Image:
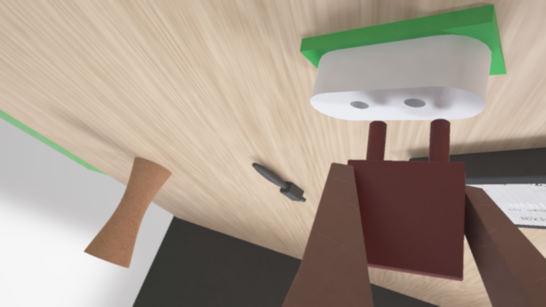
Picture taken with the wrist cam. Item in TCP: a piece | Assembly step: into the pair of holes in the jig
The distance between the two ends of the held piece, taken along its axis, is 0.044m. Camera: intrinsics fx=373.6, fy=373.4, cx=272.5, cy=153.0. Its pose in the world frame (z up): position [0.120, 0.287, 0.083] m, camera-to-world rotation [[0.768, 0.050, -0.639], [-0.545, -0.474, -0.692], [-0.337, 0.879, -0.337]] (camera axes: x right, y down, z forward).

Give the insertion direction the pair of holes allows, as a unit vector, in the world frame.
[0.00, 0.17, -0.99]
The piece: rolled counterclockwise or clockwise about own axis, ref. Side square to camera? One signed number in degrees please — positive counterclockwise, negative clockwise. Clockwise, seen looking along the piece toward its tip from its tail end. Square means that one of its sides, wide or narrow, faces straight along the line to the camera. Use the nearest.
9
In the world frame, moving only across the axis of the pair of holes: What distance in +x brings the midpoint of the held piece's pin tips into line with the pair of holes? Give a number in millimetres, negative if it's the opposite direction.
-6.7
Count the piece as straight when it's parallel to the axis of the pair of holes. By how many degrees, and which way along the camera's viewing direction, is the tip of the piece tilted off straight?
3° away from the camera
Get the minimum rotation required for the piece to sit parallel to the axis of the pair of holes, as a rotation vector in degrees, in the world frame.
[1, -6, -1]
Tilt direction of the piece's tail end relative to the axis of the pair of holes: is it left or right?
right
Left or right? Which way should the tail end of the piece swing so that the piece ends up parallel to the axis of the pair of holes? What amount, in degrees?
5 degrees left
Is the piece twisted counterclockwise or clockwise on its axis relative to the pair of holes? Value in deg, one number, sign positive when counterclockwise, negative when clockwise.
-11
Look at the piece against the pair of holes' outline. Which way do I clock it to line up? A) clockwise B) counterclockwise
B
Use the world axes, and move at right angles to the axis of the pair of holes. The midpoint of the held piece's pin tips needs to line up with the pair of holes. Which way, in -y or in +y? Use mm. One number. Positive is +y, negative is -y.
3.4
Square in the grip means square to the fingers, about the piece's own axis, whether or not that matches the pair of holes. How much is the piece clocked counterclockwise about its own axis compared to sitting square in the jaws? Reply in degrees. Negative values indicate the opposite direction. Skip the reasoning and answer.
28
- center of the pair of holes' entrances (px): (385, 104)
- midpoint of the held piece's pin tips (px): (408, 122)
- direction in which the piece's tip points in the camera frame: [0.17, -0.94, 0.29]
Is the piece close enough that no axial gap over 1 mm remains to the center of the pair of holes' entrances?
no
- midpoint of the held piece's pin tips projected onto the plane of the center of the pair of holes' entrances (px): (410, 108)
